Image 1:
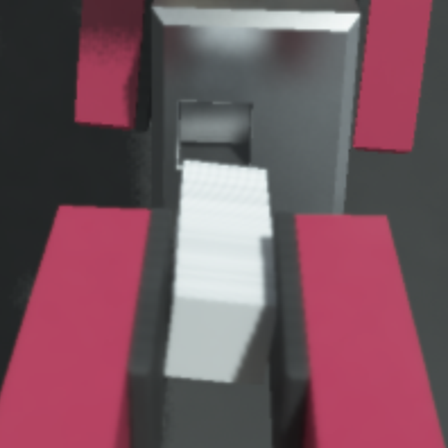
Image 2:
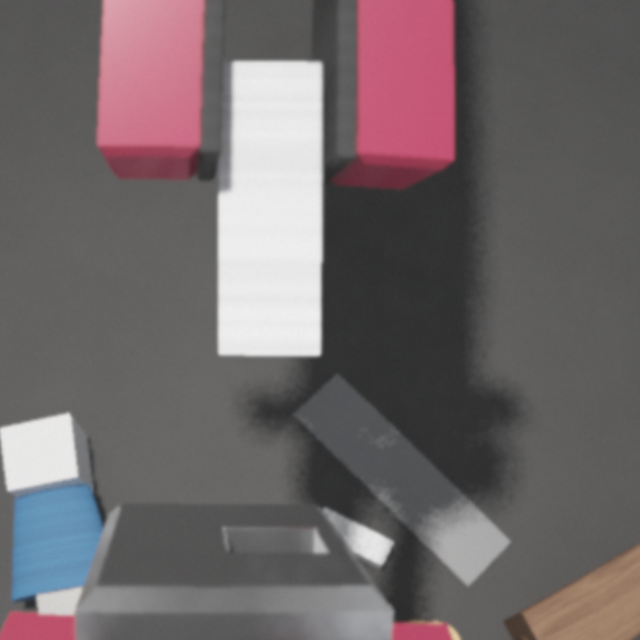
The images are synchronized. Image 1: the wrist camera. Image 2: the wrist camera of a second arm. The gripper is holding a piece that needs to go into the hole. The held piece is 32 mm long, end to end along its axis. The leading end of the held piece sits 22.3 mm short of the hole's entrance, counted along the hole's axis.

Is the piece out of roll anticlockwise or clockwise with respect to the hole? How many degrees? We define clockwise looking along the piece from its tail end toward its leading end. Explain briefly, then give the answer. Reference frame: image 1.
Across its leading end, its midline runs from (179, 196) to (259, 205)
Matched to the hole, that would run from (179, 199) to (259, 201)
So it's rolled about 6° clockwise
Answer: clockwise, 6 degrees
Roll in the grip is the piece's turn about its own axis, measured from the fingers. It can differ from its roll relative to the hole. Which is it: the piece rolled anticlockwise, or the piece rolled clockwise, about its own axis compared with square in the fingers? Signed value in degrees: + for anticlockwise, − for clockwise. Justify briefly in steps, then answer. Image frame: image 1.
Across its leading end, its midline runs from (179, 196) to (259, 205)
Square in the fingers, that would run from (179, 199) to (259, 201)
So it's rolled about 6° clockwise
Answer: -6
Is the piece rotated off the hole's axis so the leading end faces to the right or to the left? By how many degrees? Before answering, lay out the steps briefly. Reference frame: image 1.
Leading end at (219, 200)
30 mm back along its center line: (220, 332)
If it were straight, that would be at (215, 337)
The difference has a component of 4.8 px to the right
At about 9.24 px/mm, that's 4.8 / 9.24 = 0.5 mm
Its tail end leans asin(0.5 / 30) = 1° that way, so its leading end points to the left
Answer: left, 1 degree
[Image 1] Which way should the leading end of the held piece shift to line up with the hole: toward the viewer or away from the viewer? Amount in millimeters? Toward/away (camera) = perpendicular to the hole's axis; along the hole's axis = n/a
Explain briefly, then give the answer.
Image 1: leading end at (219, 200), hole at (213, 136)
Image 2: leading end at (269, 351), hole at (274, 539)
Let g be the gap along the axis, d the offset away from image 1's camera, and s the offset to the right in image 1
s ≈ 1.3 mm
In image 1 it looks 8.7 mm out along the axis: 0.45 g + 0.89 d - 0.01 s = 8.7
In image 2 it looks 21.2 mm out along the axis: 0.97 g + 0.26 d - 0.02 s = 21.2
Solving: g = 22.3 mm, d = -1.5 mm
Answer: away, 1.5 mm
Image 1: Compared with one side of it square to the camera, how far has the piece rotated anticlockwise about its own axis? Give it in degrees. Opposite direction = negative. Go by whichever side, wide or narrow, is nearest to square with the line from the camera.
-7
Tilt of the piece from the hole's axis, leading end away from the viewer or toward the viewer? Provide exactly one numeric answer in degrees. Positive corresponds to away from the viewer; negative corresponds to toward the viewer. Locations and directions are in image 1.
2
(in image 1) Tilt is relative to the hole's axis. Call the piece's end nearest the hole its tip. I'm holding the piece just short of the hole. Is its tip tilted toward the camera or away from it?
Away from the camera.
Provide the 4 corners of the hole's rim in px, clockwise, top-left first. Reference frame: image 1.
(177, 101), (251, 104), (249, 169), (177, 167)
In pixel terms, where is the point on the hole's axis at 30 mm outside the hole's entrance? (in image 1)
(208, 239)
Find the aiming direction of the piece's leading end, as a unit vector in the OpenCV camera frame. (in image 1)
[-0.03, -0.31, 0.95]
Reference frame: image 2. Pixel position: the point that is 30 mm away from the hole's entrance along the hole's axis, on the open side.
(280, 284)
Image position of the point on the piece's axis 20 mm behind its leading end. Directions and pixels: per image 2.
(270, 175)
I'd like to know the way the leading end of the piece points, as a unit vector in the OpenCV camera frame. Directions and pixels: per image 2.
[0.00, 0.98, 0.18]
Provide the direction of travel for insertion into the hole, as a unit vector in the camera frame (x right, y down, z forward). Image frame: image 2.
[-0.02, 0.99, 0.16]
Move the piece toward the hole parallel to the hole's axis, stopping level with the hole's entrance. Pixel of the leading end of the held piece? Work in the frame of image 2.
(264, 542)
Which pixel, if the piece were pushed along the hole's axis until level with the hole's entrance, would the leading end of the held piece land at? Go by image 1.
(222, 128)
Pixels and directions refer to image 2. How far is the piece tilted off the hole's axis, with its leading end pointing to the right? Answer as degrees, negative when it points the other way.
1
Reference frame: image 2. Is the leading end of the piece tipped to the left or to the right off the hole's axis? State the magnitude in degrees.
right, 1 degree
